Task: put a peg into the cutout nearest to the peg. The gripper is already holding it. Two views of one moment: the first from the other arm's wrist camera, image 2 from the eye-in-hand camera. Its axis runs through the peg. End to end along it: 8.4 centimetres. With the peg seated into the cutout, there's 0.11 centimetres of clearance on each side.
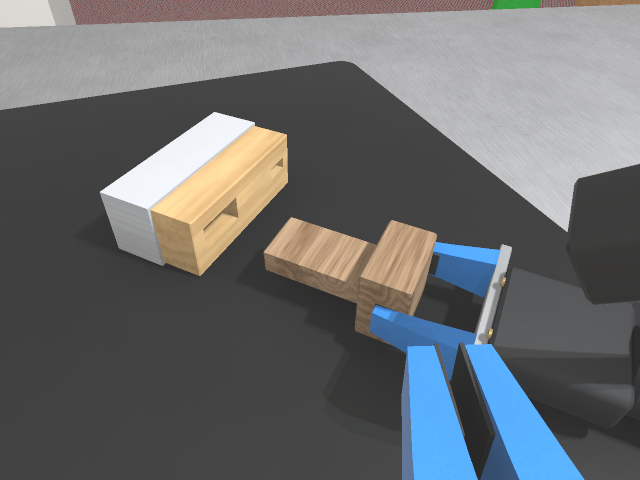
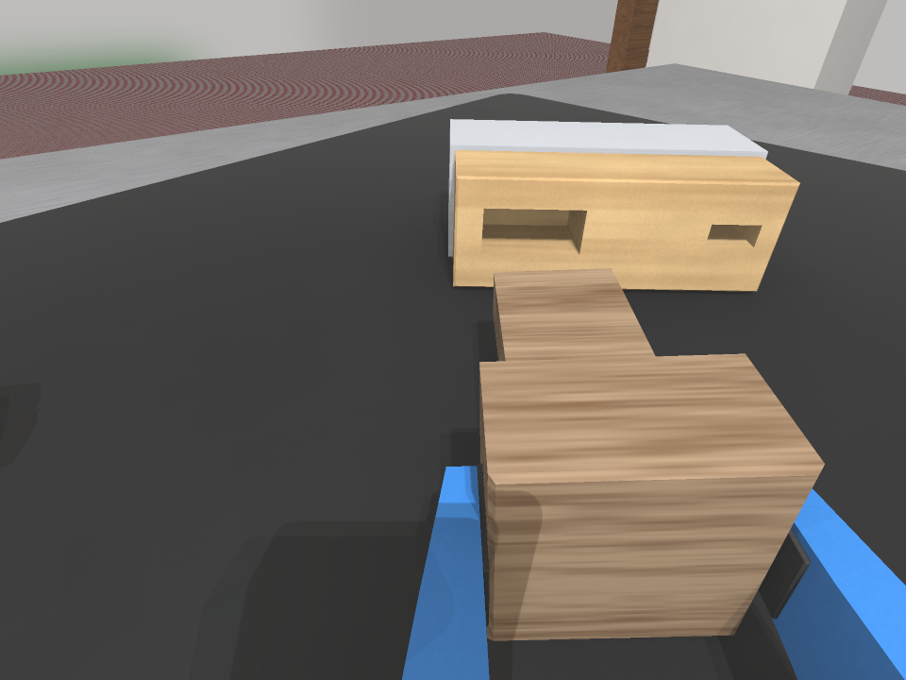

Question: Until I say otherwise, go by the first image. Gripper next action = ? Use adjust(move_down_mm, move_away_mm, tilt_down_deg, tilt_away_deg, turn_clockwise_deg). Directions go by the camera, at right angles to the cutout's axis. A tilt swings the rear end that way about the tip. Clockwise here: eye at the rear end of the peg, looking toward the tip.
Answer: adjust(0.1, 0.1, 0, 0, 3)
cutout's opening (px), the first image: (221, 223)
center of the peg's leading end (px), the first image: (277, 242)
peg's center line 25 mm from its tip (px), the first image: (316, 255)
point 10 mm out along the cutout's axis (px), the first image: (235, 228)
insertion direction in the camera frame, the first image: [-0.90, -0.30, 0.32]
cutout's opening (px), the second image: (532, 232)
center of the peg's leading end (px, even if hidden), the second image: (549, 290)
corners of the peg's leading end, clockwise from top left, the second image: (497, 273), (605, 270), (600, 306), (497, 309)
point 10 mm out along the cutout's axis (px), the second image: (536, 245)
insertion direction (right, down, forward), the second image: [-0.01, -0.58, 0.81]
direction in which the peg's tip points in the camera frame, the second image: [-0.01, -0.58, 0.81]
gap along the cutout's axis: 37.8 mm
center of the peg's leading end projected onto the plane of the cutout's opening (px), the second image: (532, 232)
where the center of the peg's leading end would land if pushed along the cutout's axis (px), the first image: (221, 223)
